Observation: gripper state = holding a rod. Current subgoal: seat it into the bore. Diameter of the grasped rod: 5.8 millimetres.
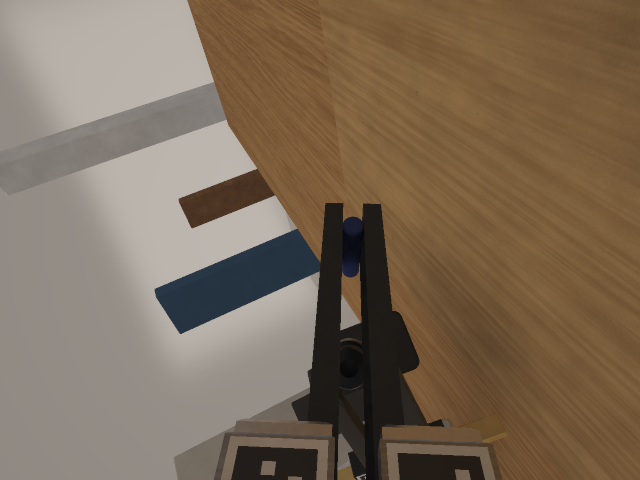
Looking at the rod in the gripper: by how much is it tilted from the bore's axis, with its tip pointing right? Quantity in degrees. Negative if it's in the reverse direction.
-3
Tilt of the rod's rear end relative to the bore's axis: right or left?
right
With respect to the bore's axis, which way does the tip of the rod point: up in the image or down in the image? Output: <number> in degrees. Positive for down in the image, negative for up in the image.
16
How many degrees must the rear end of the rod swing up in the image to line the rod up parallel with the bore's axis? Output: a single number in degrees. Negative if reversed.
-16
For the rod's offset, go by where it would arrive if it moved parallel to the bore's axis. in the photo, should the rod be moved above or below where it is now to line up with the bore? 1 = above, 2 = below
2
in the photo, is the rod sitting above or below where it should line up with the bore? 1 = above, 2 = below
1
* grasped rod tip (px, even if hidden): (350, 270)
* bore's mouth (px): (348, 368)
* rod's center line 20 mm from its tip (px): (351, 245)
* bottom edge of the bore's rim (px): (348, 378)
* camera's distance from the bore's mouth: 15.6 cm
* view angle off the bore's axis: 8°
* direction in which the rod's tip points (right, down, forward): [0.03, 0.44, 0.90]
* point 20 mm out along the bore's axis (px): (347, 377)
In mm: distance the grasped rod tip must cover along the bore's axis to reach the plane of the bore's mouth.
Unclear when looking along the axis: roughly 0 to 12 mm. A look from the side would help.
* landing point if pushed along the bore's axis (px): (350, 271)
